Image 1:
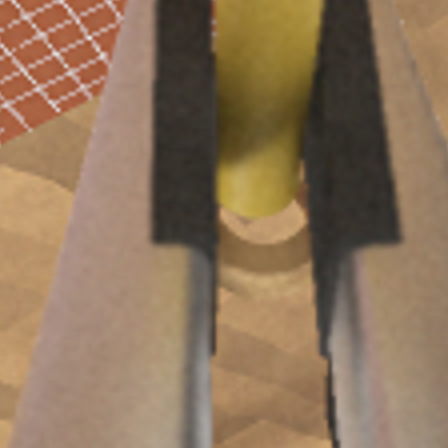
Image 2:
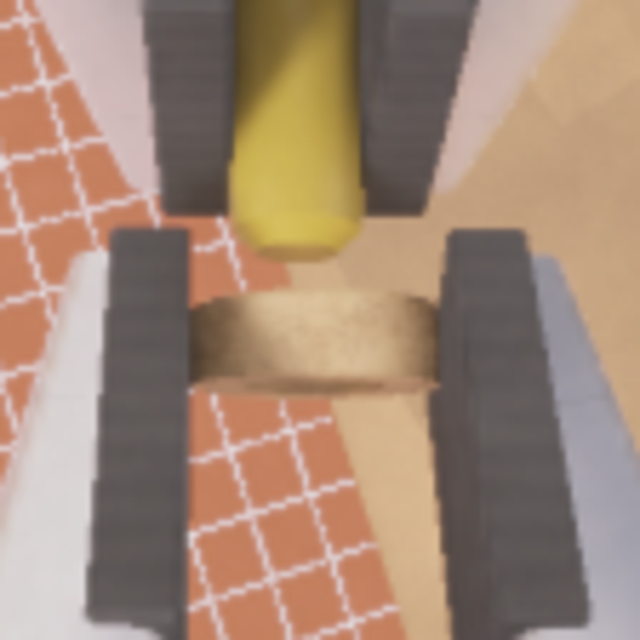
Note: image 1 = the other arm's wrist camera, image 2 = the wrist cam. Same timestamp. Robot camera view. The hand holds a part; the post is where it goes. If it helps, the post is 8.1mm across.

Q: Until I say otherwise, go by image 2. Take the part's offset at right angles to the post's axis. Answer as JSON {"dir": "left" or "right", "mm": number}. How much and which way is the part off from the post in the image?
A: {"dir": "right", "mm": 1}

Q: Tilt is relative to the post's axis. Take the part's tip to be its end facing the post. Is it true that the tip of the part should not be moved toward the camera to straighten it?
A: Yes

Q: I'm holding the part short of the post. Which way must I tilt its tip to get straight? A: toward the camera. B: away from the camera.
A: B

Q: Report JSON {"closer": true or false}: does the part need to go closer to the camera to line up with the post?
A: {"closer": true}

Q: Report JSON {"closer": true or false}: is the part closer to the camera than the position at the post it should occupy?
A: {"closer": false}
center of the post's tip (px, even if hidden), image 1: (254, 188)
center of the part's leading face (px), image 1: (263, 202)
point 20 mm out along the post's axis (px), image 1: (245, 294)
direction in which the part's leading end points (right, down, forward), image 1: [0.00, -0.56, -0.83]
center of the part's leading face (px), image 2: (314, 307)
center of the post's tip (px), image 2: (297, 253)
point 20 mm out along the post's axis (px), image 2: (297, 576)
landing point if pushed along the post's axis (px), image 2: (314, 256)
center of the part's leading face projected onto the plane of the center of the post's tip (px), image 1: (265, 182)
